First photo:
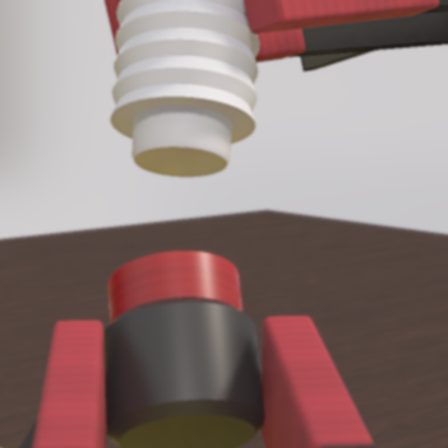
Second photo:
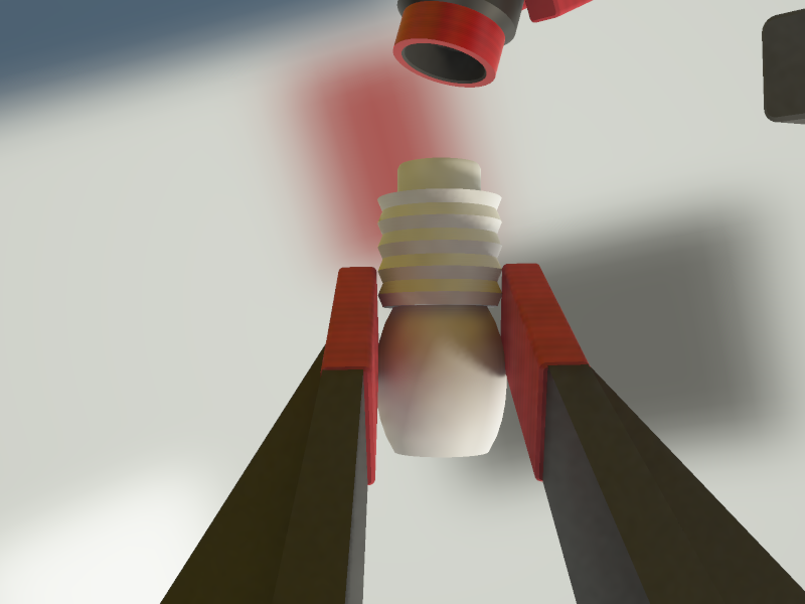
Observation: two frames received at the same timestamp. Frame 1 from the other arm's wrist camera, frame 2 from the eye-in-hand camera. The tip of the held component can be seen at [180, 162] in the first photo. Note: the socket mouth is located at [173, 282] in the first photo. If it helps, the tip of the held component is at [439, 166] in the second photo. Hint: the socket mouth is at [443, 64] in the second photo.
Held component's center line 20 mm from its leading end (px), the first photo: [187, 35]
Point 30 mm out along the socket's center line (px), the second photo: [400, 223]
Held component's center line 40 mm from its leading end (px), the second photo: [440, 393]
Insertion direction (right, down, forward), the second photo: [0.26, -0.96, 0.11]
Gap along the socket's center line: 18.2 mm
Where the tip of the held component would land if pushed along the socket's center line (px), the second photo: [464, 69]
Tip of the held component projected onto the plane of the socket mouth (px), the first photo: [191, 271]

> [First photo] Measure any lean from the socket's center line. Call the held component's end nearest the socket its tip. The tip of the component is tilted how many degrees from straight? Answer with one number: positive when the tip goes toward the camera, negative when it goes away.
-13°

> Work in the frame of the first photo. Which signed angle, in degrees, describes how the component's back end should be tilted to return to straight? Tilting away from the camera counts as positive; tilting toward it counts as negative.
+13°

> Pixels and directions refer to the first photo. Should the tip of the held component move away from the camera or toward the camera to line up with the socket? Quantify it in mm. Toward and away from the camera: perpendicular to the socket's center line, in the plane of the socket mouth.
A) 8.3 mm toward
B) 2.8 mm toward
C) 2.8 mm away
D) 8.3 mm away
C

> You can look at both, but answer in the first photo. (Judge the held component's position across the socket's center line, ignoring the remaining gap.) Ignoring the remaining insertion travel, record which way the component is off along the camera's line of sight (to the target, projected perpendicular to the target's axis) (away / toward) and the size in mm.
Toward, 2.8 mm

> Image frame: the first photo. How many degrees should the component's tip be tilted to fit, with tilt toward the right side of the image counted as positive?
8°
